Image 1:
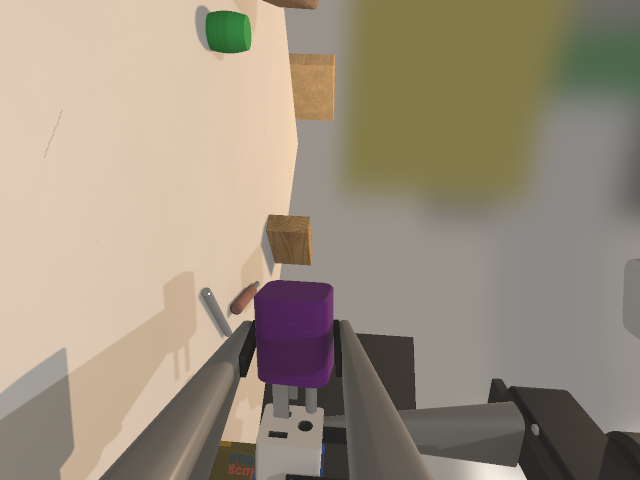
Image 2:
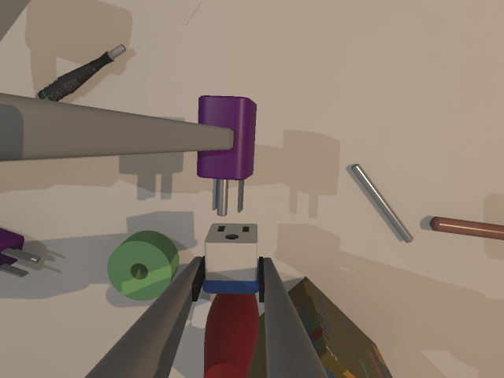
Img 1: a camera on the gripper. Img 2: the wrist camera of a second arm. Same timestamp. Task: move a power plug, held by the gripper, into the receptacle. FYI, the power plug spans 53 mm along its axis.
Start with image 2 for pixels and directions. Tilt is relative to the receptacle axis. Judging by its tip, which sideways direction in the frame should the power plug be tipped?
Right
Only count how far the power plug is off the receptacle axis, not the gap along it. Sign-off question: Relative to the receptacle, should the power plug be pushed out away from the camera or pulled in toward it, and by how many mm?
Out away from the camera, 2.3 mm
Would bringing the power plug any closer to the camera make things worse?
Yes
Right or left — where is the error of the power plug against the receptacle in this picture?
Left
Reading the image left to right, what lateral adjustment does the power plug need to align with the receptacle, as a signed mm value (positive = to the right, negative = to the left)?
+3.8 mm
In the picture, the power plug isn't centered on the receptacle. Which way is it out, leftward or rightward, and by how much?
Leftward, 3.8 mm
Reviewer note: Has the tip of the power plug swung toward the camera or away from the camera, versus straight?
The tip has swung 3.4° toward the camera.
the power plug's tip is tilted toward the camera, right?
yes
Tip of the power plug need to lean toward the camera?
No
